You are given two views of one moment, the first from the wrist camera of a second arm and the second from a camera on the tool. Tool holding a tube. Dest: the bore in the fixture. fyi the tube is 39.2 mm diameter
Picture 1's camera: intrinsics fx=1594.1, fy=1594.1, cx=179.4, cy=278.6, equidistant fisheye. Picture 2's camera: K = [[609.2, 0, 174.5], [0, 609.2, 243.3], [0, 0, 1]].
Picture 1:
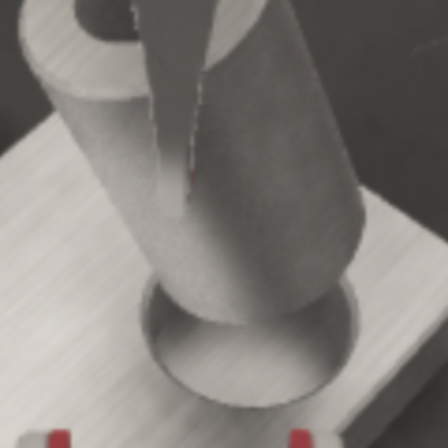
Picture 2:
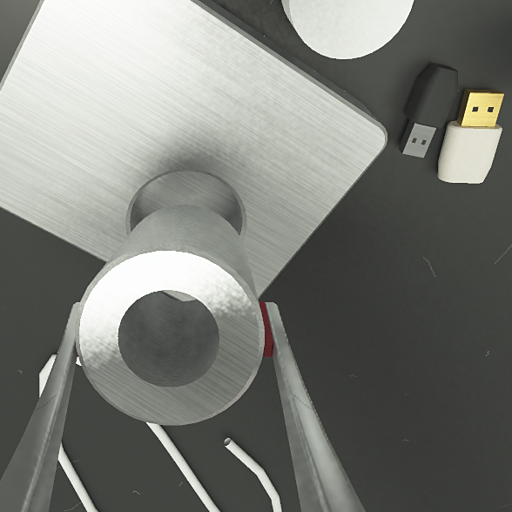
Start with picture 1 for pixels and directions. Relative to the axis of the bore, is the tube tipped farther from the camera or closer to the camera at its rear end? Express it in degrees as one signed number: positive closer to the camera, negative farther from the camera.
3
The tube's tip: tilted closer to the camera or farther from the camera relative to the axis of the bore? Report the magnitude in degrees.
farther, 3°
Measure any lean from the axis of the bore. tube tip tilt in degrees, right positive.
19
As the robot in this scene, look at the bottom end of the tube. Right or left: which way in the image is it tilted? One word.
right
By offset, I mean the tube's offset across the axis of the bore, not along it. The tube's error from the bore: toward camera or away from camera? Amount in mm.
Toward camera, 1.1 mm.
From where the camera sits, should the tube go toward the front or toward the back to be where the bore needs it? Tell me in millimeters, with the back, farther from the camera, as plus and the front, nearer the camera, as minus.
+1.1 mm
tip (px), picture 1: (256, 228)
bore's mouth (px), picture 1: (250, 313)
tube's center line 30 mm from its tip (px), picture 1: (207, 126)
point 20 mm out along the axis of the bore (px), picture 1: (256, 253)
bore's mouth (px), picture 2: (186, 225)
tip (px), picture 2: (184, 268)
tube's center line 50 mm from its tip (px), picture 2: (173, 318)
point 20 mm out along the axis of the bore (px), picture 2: (187, 254)
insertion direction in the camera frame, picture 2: [0.00, -0.49, 0.87]
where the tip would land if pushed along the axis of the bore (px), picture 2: (183, 224)
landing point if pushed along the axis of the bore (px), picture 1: (247, 318)
